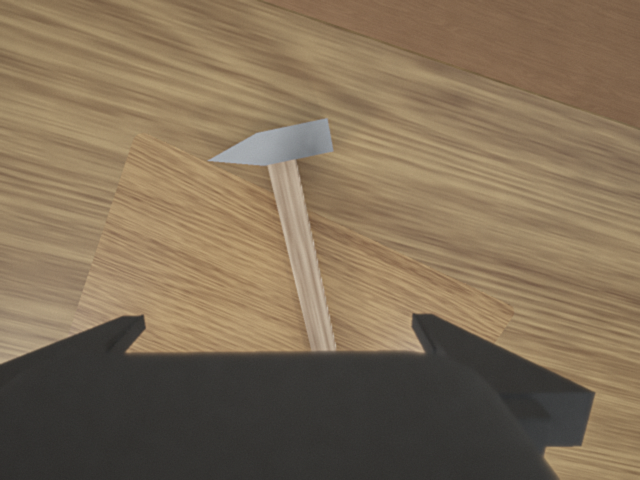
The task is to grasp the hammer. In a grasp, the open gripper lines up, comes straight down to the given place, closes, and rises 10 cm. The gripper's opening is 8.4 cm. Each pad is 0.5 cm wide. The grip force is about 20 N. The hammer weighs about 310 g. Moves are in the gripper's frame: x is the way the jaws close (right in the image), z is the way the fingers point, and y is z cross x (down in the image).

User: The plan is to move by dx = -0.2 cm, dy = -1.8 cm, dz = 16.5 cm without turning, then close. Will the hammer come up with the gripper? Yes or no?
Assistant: Yes

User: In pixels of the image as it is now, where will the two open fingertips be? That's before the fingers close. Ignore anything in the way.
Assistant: (239, 191) and (350, 191)
